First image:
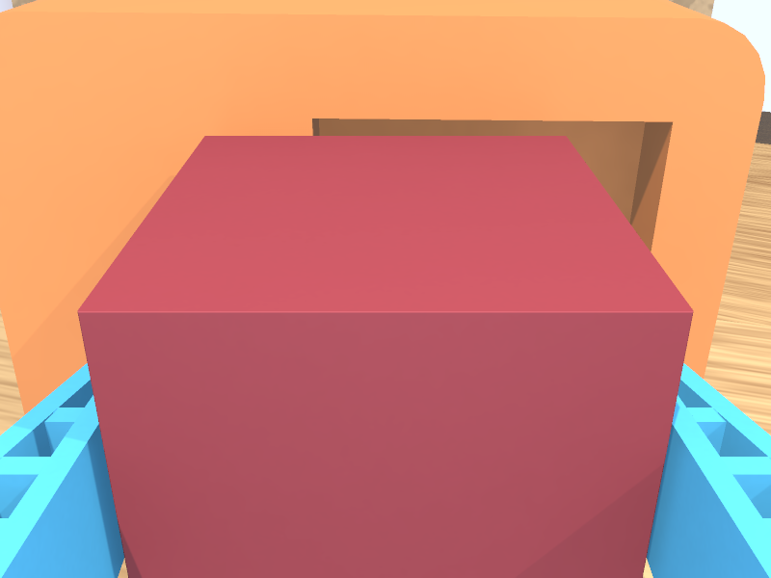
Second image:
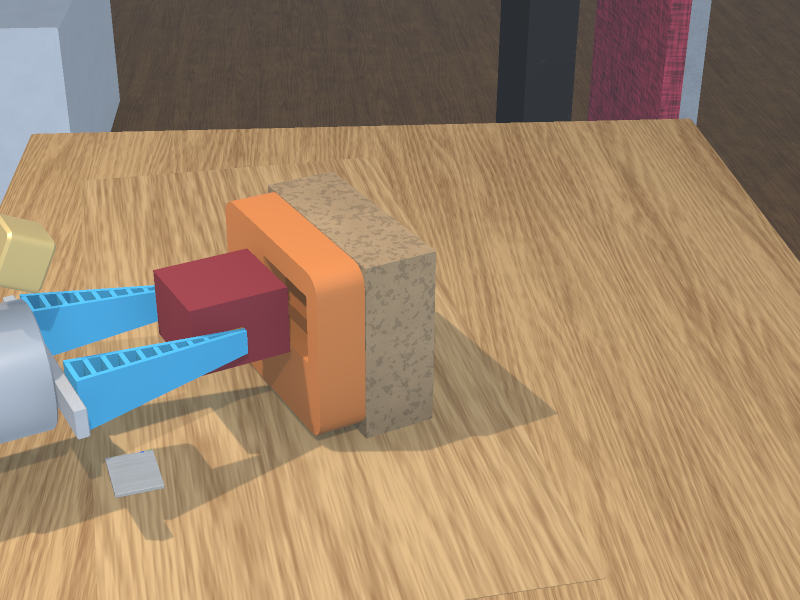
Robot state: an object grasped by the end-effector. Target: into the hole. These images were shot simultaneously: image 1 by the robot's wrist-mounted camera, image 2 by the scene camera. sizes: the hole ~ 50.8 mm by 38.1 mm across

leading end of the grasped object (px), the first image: (385, 258)
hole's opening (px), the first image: (484, 244)
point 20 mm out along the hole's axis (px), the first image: (501, 306)
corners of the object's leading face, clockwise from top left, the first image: (204, 135), (566, 135), (542, 365), (228, 365)
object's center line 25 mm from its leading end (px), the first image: (385, 343)
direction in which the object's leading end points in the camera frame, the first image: [0.00, -0.44, 0.90]
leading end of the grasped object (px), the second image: (268, 299)
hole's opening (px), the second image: (285, 308)
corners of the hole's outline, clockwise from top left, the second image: (263, 255), (306, 296), (308, 363), (266, 319)
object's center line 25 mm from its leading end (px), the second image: (223, 310)
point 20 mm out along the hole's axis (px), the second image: (249, 317)
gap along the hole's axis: 2.8 mm
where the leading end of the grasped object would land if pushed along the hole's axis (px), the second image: (273, 298)
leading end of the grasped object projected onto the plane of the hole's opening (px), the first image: (385, 251)

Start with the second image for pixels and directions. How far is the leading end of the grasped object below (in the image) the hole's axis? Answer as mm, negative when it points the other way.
-6.6

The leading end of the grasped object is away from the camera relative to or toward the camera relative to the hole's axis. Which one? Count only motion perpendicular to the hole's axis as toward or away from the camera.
away

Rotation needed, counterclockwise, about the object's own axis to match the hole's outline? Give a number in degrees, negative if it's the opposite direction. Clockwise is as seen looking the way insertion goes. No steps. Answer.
-0.5
